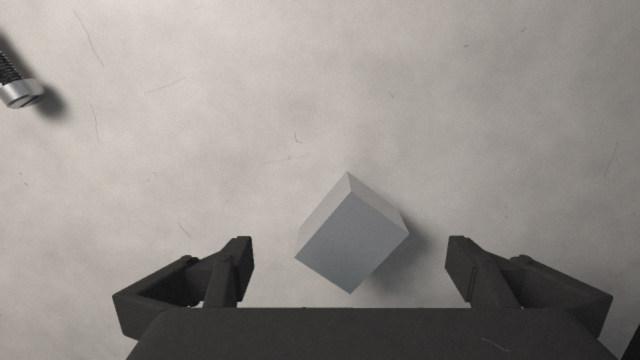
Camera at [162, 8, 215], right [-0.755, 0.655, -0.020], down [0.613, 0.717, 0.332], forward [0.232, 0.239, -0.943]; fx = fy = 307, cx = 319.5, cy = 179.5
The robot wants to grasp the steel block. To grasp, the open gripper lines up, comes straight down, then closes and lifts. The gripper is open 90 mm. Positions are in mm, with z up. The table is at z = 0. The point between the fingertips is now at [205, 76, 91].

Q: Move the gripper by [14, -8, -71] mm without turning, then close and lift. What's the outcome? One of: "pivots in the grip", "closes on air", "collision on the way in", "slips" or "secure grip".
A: collision on the way in

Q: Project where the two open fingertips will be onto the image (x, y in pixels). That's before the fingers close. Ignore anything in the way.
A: [254, 199] and [385, 198]

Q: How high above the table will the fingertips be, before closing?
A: 20 mm

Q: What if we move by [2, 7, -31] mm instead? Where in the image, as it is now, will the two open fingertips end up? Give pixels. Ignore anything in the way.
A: [270, 232] and [429, 231]

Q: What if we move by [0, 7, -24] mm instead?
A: [272, 236] and [437, 236]

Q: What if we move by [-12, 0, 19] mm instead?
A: [263, 261] and [489, 261]

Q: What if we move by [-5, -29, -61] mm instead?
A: [248, 164] and [391, 162]
